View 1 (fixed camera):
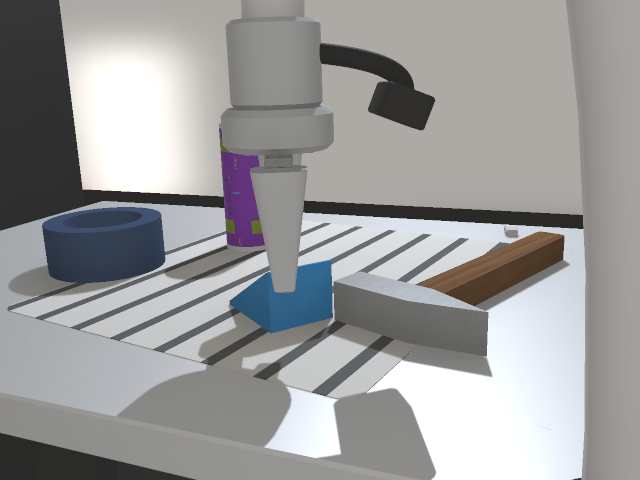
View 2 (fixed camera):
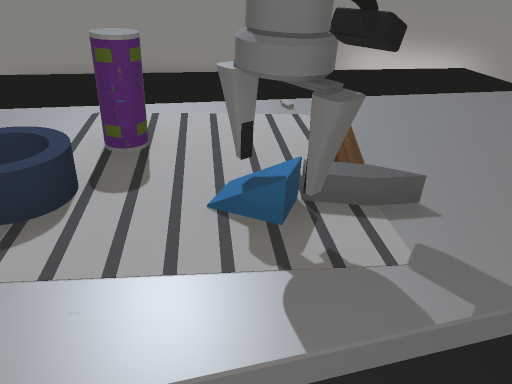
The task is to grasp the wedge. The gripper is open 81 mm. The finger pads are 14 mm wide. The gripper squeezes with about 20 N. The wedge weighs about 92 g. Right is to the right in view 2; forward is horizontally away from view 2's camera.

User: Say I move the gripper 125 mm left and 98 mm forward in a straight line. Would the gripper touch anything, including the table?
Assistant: Yes
